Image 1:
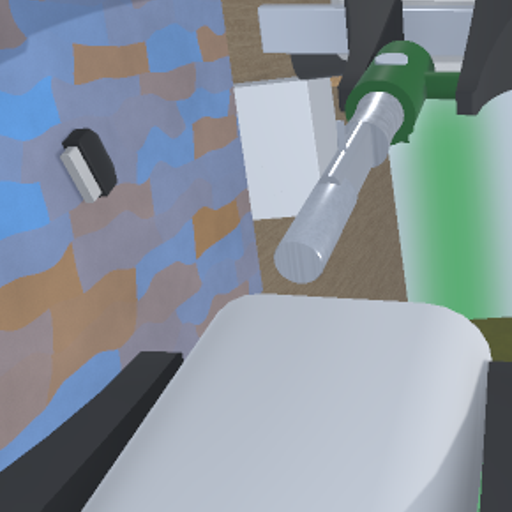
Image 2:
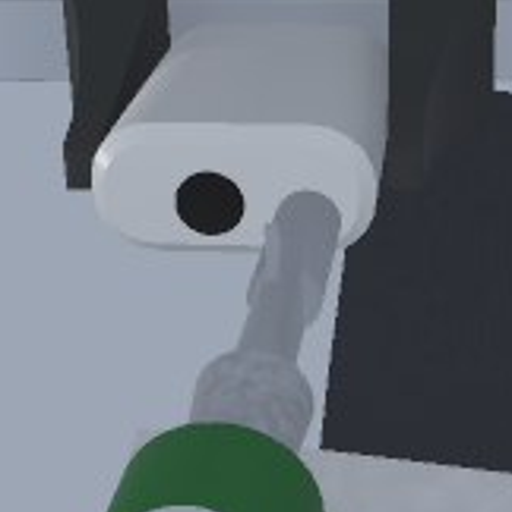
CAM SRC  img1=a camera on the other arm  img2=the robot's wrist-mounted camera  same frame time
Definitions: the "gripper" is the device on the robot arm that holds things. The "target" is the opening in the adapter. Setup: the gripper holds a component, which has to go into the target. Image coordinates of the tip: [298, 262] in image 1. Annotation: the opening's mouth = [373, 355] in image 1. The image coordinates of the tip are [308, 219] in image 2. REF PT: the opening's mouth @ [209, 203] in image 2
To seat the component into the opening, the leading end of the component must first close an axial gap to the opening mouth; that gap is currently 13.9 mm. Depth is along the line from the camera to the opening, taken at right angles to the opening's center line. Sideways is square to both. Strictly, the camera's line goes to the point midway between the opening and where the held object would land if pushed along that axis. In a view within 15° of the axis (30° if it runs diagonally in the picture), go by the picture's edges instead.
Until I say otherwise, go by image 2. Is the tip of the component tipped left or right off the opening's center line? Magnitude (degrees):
right, 1°

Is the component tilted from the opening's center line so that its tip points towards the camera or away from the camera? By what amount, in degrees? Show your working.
If it were straight, the component would be seen about 27° from end-on
It's seen about 25° from end-on
Its back end leans 27 - 25 = 2° towards the camera, so its tip points away from the camera
Final answer: away, 2°

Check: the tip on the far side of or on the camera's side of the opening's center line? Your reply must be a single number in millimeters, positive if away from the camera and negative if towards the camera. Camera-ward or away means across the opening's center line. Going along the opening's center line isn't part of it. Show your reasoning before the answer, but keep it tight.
Image 2: tip at [308, 219], opening at [209, 203]
Image 1: tip at [298, 262], opening at [373, 355]
Let g be the gap along the axis, d the offset away from image 2's camera, and s the offset to the right in image 2
s ≈ 12.5 mm
In image 2 it looks -3.1 mm out along the axis: 0.46 g + 0.88 d - 0.07 s = -3.1
In image 1 it looks 9.1 mm out along the axis: 0.68 g - 0.57 d - 0.46 s = 9.1
Solving: g = 13.7 mm, d = -9.7 mm
Final answer: -9.7
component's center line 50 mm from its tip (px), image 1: [372, 127]
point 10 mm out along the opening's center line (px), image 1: [389, 309]
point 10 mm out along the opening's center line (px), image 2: [194, 237]
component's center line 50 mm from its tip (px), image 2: [236, 458]
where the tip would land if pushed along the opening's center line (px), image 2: [321, 174]
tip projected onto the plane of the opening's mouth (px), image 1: [264, 320]

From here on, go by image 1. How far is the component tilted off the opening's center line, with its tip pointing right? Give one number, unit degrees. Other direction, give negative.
1
